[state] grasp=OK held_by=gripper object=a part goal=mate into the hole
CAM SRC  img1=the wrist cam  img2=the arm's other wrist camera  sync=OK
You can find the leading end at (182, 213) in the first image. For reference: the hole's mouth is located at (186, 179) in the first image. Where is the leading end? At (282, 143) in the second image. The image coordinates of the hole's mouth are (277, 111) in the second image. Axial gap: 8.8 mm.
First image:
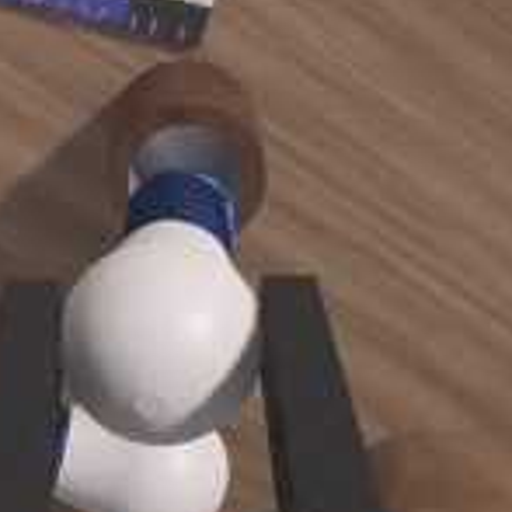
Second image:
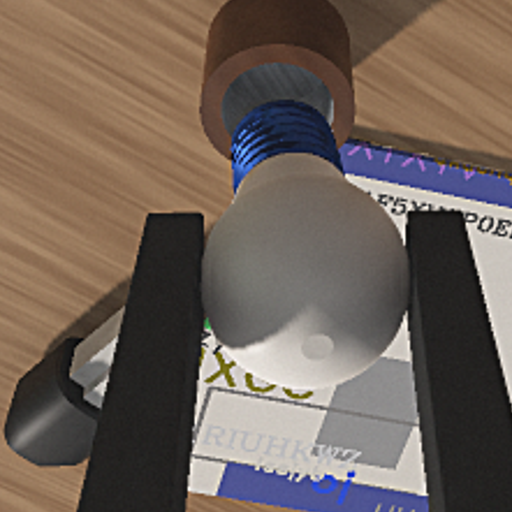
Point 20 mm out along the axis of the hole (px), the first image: (188, 246)
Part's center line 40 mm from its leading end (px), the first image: (151, 404)
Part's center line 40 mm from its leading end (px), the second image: (317, 346)
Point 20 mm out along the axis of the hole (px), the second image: (276, 202)
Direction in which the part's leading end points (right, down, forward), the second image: [-0.11, -0.38, 0.92]
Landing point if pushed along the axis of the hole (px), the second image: (282, 106)
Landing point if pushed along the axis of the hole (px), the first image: (181, 184)
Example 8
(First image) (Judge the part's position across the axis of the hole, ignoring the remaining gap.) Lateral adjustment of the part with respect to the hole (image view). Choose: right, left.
Right
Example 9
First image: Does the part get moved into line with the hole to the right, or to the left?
right
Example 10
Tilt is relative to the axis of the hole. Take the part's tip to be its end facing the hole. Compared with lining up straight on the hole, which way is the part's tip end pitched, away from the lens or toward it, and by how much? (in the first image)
Toward the lens, 4.6°
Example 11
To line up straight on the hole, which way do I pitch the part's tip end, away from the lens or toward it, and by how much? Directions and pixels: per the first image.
Away from the lens, 4.6°
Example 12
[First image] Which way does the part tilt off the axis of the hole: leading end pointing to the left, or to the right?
Right
